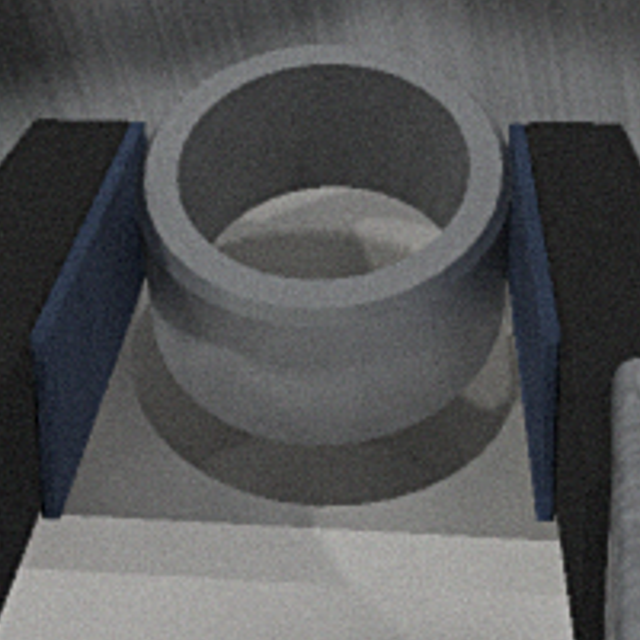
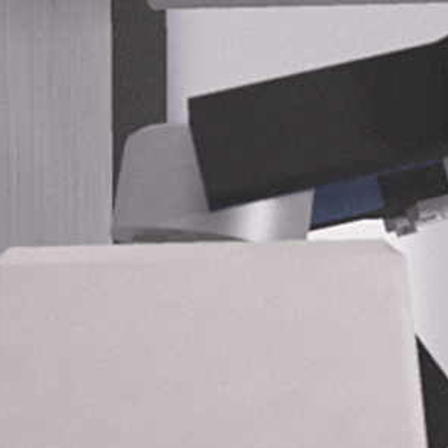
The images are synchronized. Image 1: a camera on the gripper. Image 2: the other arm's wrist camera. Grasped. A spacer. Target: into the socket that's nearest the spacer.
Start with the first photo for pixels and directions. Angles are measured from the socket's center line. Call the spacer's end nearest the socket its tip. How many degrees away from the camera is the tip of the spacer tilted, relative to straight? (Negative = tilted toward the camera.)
10.3°
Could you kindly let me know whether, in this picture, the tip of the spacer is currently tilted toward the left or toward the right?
The tip is tilted toward the right.
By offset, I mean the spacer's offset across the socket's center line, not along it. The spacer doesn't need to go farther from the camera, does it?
No, it doesn't.
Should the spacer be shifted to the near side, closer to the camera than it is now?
Yes
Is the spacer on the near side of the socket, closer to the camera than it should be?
No
